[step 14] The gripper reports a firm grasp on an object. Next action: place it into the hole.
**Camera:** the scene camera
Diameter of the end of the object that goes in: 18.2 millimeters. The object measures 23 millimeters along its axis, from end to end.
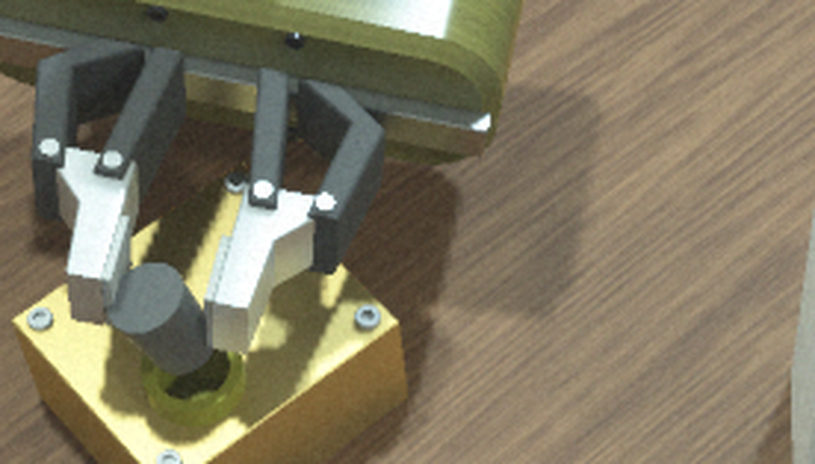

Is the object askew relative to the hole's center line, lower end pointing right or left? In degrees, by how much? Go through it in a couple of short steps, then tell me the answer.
Lower end at (184, 344)
20 mm back along its center line: (149, 302)
If it were straight, that would be at (173, 301)
The difference has a component of 23.1 px left
At about 4.29 px/mm, that's 23.1 / 4.29 = 5.4 mm
Its top leans asin(5.4 / 20) = 16° that way, so its lower end points right
So: right, 16°

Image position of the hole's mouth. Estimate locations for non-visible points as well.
(191, 366)

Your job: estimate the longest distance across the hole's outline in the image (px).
78 px

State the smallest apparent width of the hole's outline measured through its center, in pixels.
66 px

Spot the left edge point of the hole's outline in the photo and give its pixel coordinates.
(154, 376)

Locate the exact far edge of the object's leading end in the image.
(178, 316)

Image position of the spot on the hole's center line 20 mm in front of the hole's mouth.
(180, 325)

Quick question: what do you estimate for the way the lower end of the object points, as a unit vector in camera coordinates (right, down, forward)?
[0.28, 0.48, 0.83]

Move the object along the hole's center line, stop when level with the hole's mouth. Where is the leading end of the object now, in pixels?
(190, 367)
